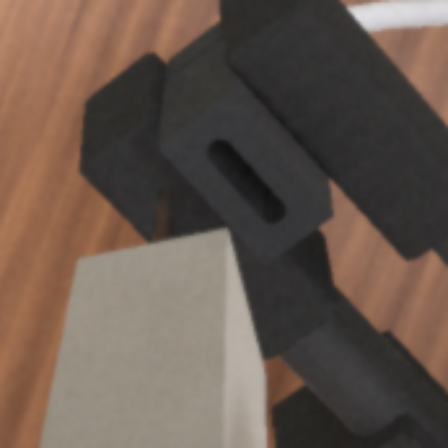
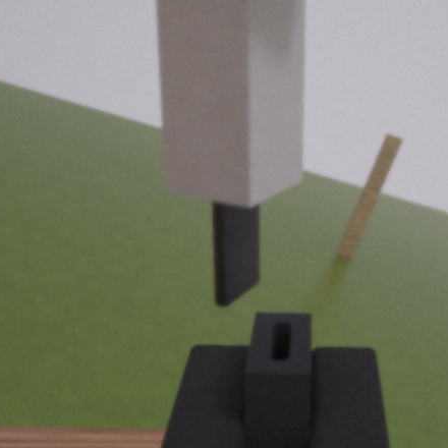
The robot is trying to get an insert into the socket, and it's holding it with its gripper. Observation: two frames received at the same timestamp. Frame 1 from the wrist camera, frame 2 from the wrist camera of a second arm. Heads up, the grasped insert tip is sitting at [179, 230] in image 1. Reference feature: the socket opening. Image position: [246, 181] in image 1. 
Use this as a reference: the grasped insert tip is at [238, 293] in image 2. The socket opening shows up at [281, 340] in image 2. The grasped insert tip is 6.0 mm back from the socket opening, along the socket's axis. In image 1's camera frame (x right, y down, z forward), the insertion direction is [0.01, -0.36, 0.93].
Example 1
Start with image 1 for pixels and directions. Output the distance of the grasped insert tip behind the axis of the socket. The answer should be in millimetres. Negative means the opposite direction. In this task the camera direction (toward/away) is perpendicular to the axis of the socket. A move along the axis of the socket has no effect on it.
2.4
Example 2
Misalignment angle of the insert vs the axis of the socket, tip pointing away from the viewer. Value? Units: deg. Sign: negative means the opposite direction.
0
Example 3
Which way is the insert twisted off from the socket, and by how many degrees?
Clockwise, 26°
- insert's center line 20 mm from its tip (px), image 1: [170, 343]
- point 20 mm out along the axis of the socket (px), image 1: [247, 284]
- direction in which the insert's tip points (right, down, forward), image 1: [0.01, -0.36, 0.93]
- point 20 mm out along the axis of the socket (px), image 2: [282, 203]
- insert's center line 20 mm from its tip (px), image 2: [236, 153]
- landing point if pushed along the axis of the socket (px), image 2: [238, 331]
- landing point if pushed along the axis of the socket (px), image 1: [181, 201]
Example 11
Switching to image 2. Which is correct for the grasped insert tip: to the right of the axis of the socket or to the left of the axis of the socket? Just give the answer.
left
